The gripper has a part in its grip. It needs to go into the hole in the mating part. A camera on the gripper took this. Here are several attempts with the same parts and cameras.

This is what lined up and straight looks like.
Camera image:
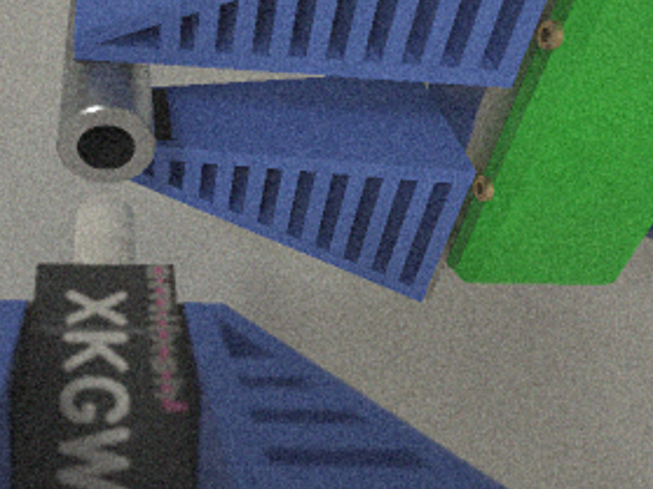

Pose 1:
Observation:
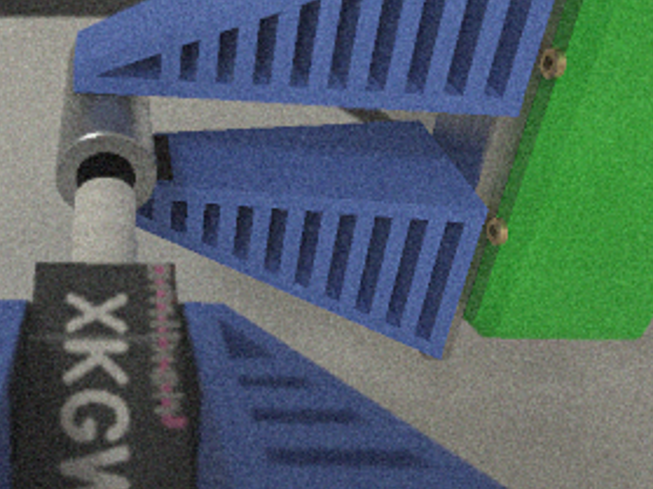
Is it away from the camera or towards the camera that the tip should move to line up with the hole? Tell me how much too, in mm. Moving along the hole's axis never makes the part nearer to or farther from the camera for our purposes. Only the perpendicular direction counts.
away, 4.2 mm

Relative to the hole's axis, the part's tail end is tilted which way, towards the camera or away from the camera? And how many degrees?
away, 18 deg

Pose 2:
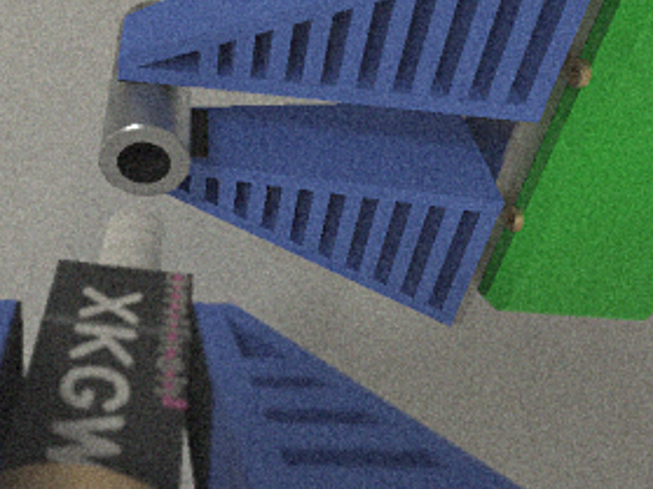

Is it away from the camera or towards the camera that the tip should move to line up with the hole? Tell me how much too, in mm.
away, 5.6 mm

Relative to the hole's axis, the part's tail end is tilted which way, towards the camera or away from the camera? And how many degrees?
towards, 5 deg

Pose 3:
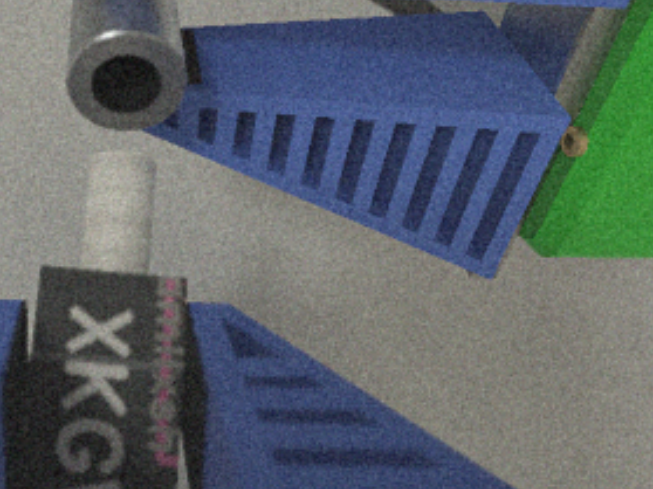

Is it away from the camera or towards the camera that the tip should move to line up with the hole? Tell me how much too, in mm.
towards, 6.9 mm

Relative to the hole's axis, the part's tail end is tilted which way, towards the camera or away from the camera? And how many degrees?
away, 33 deg
